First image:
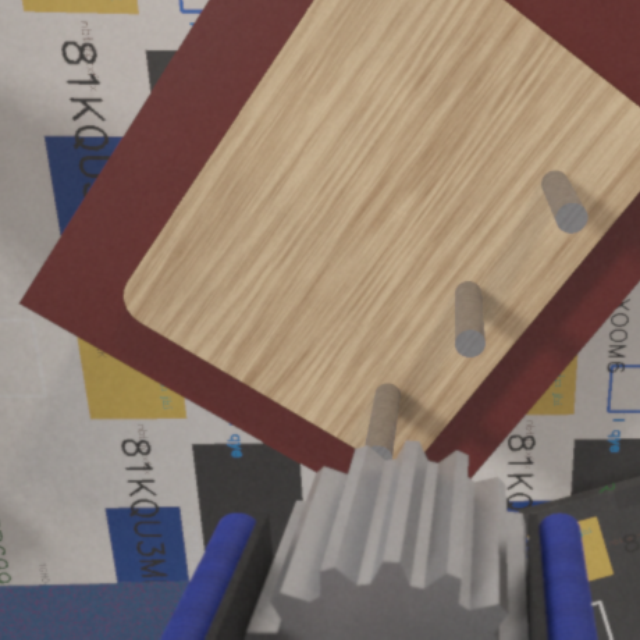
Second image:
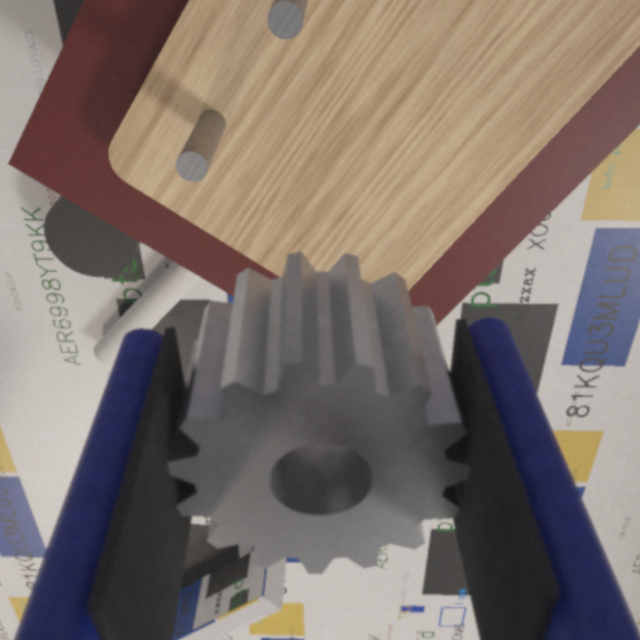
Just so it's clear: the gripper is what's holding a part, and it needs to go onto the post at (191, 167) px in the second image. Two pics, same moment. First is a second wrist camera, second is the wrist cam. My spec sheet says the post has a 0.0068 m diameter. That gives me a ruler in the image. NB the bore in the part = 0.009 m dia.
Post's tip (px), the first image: (571, 218)
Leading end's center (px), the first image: (408, 542)
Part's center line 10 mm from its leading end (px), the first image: (397, 615)
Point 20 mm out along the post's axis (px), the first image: (587, 250)
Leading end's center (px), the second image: (317, 359)
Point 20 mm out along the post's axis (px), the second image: (172, 207)
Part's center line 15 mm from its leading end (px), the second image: (320, 462)
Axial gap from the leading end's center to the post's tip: 81.9 mm
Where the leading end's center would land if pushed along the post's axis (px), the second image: (329, 112)
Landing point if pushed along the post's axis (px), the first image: (431, 270)
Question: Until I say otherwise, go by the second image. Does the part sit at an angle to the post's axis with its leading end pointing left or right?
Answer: Left
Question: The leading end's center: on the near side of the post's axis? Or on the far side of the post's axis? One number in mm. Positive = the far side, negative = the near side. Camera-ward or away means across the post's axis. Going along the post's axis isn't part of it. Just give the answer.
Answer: -20.6
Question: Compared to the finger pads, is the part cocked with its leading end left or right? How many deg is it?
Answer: 0°
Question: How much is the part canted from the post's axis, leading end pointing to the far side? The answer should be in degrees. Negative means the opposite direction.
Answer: 1
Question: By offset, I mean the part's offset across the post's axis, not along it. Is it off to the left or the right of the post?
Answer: right
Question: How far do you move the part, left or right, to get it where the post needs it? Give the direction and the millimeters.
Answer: 24.4 mm left
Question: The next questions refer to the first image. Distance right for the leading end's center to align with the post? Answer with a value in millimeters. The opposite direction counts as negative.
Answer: 31.4
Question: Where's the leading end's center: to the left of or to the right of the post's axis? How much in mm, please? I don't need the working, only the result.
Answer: Left, 31.4 mm
